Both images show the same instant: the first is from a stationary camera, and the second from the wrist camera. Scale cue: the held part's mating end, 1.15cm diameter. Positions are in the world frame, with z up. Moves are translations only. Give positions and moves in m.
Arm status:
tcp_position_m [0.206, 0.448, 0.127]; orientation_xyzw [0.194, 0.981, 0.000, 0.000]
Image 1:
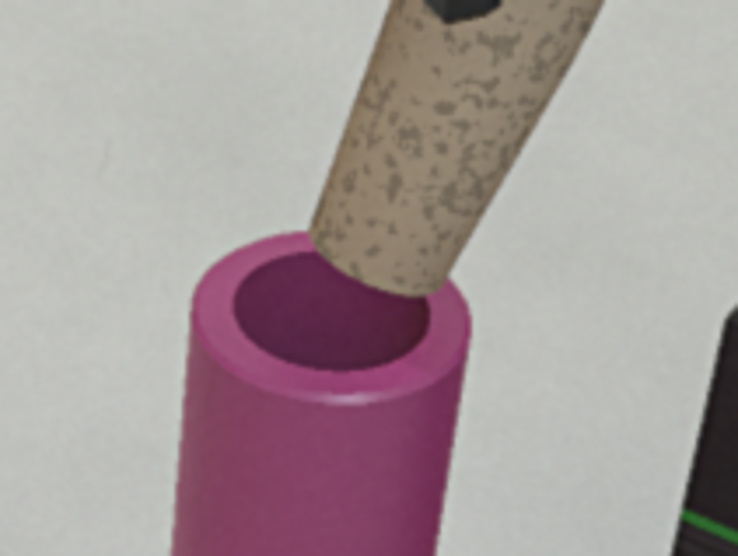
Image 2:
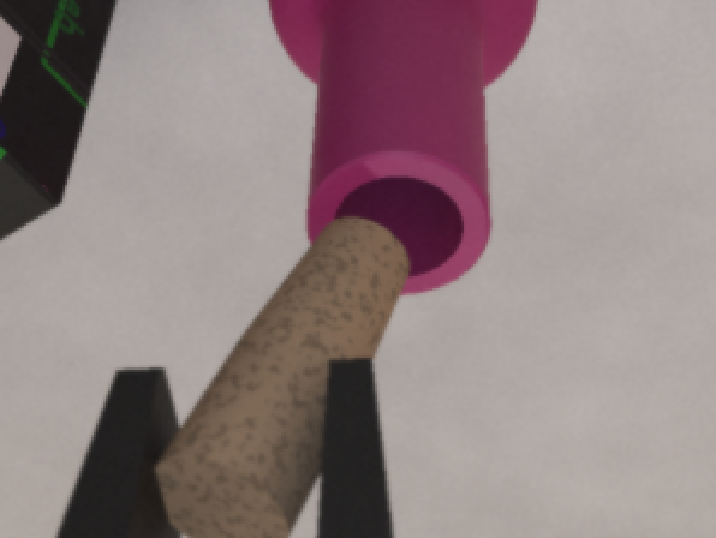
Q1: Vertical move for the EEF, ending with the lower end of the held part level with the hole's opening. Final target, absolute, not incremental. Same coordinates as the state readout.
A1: [0.206, 0.448, 0.124]
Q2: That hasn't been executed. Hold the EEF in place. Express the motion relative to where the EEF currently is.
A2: [0.000, 0.000, 0.000]
